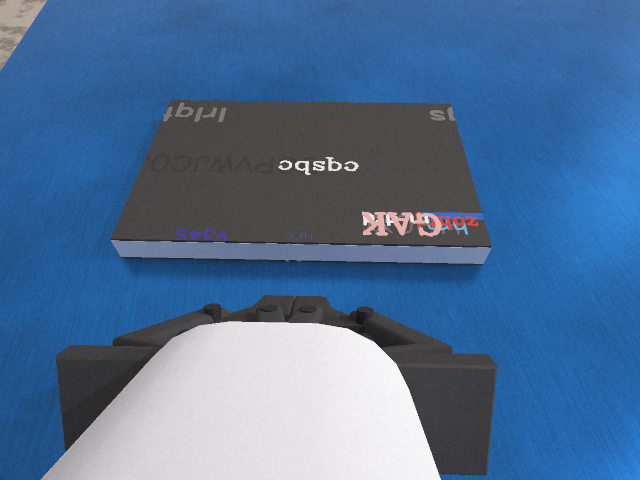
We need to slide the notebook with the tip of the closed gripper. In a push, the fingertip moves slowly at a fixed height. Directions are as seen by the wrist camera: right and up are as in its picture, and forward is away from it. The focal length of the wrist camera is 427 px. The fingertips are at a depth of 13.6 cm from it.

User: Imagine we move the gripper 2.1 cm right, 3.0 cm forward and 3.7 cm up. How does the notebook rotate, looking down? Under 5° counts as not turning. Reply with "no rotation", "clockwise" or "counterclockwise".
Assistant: counterclockwise

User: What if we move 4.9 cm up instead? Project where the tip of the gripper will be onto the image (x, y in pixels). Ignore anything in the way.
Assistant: (294, 168)

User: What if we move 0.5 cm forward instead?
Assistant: (295, 319)
